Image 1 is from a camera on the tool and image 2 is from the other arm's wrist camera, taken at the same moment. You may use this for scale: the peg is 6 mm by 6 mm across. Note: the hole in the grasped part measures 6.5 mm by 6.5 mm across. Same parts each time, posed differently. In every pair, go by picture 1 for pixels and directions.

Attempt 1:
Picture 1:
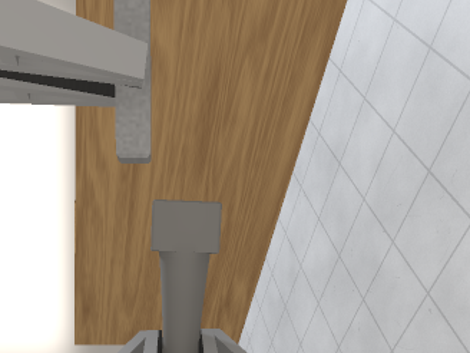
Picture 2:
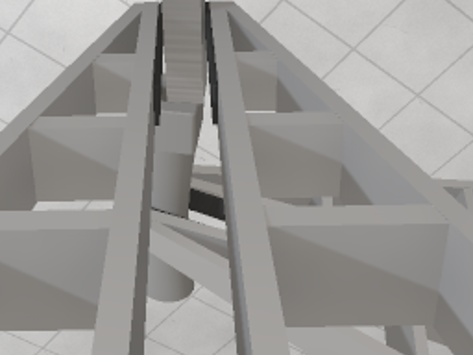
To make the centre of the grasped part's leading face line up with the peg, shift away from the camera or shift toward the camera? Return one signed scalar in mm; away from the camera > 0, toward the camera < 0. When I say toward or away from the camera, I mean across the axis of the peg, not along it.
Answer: -5

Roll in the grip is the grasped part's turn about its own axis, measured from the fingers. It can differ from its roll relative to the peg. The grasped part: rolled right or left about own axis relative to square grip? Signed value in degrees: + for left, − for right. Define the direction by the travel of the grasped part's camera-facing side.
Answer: 0.1

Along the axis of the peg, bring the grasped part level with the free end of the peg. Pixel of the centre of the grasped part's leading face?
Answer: [186, 166]

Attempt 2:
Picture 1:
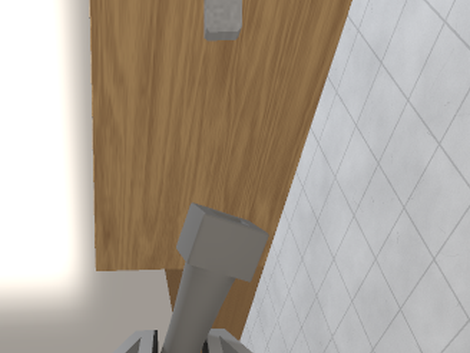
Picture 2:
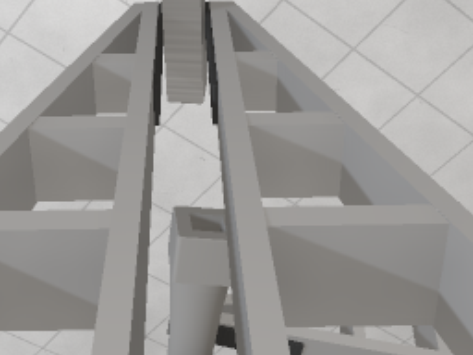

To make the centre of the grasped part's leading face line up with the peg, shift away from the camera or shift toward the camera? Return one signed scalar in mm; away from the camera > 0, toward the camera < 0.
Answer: 3

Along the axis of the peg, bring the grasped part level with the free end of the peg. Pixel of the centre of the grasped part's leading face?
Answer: [228, 30]
